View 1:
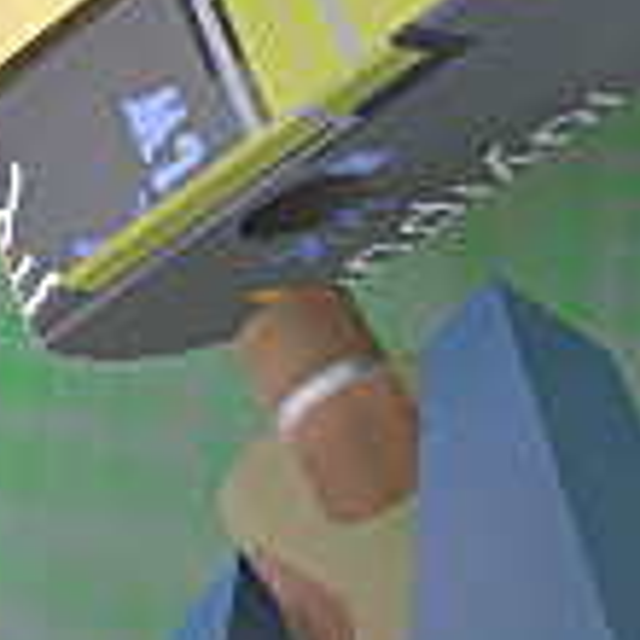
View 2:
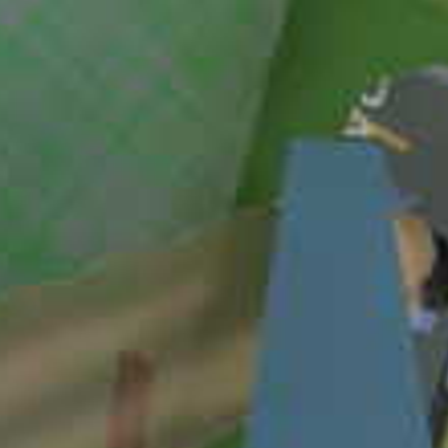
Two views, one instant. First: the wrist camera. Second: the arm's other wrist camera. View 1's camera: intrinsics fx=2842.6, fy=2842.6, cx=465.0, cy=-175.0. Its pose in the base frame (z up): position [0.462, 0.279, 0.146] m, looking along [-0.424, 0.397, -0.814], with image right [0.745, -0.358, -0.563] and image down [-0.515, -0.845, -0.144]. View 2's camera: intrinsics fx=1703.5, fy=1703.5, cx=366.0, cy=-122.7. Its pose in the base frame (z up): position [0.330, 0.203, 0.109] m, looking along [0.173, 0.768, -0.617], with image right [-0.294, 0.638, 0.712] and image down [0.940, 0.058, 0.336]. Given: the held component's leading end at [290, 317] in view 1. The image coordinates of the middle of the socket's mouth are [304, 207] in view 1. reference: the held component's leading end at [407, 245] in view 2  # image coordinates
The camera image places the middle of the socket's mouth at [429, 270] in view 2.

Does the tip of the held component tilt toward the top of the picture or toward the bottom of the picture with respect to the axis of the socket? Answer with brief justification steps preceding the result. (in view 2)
Tip at [407, 245]
30 mm back along its center line: [130, 361]
If it were straight, that would be at [140, 308]
The difference has a component of 49.6 px toward the bottom of the picture
At about 14.37 px/mm, that's 49.6 / 14.37 = 3.5 mm
Its tail end leans asin(3.5 / 30) = 7° that way, so its tip points toward the top of the picture
Final answer: up
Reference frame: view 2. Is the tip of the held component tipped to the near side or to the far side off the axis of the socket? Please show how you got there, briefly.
Tip at [407, 245]
30 mm back along its center line: [130, 361]
If it were straight, that would be at [140, 308]
The difference has a component of 24.3 px to the far side
At about 9.21 px/mm, that's 24.3 / 9.21 = 2.6 mm
Its tail end leans asin(2.6 / 30) = 5° that way, so its tip points to the near side
Final answer: near side
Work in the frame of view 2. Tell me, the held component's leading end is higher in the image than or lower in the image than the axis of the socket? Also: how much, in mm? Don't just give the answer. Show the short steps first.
Tip at [407, 245], socket at [429, 270]
Gap along the axis ≈ 4.4 mm
Pushed straight in, it lands at [440, 238]
Its miss has a component of 29.1 px toward the top of the picture
Scale that way ≈ 11.82 px/mm
Offset = 29.1 / 11.82 = 2.5 mm
Final answer: higher, 2.5 mm
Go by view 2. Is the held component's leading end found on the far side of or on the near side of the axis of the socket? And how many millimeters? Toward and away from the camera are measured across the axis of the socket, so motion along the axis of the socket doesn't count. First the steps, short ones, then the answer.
View 2: tip at [407, 245], socket at [429, 270]
View 1: tip at [290, 317], socket at [304, 207]
Let g be the gap along the axis, d the offset away from view 2's camera, and s the offset downward in view 2
s ≈ -2.5 mm
In view 2 it looks 1.2 mm out along the axis: 0.64 g + 0.77 d + 0.01 s = 1.2
In view 1 it looks 4.7 mm out along the axis: 0.95 g + 0.1 d - 0.31 s = 4.7
Solving: g = 4.3 mm, d = -2.0 mm
Final answer: near side, 2.0 mm
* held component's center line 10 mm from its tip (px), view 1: [386, 487]
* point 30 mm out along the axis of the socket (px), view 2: [174, 335]
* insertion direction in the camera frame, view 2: [0.65, 0.02, 0.76]
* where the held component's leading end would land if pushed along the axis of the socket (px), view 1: [258, 239]
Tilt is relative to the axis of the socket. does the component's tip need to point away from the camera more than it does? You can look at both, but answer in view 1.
no
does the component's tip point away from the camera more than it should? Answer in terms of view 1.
yes
